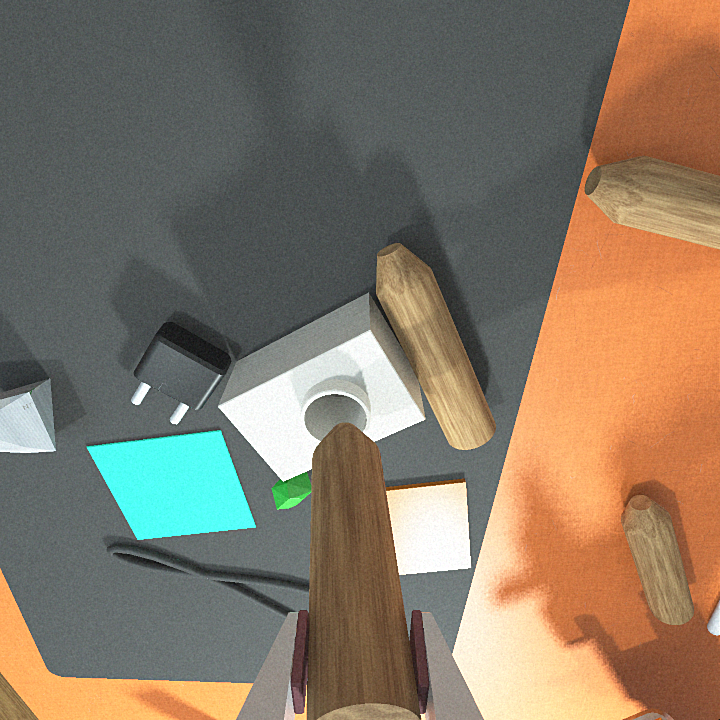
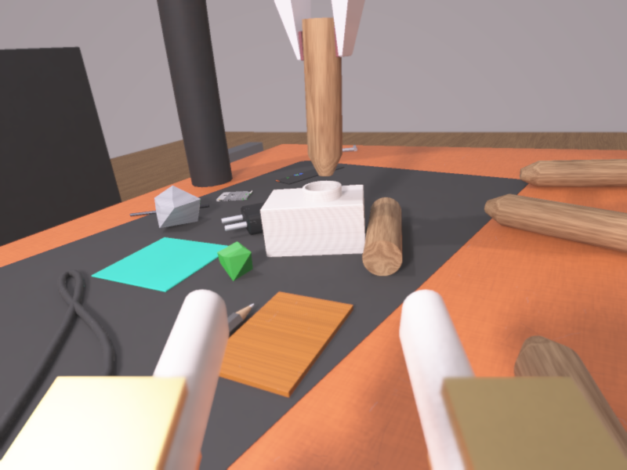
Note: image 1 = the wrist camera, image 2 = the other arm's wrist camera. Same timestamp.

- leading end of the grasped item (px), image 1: (344, 433)
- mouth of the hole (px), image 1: (335, 420)
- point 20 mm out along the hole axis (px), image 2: (319, 157)

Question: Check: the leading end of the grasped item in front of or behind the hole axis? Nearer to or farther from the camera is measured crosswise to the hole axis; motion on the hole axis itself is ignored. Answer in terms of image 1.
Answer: in front
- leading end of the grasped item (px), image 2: (325, 174)

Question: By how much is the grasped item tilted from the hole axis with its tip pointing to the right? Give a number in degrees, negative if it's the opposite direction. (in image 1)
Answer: -4
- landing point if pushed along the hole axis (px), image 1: (345, 418)
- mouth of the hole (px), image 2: (321, 186)
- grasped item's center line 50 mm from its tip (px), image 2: (323, 98)
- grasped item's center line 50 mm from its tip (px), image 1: (352, 545)
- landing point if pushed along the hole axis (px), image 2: (326, 186)
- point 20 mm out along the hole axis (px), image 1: (333, 455)
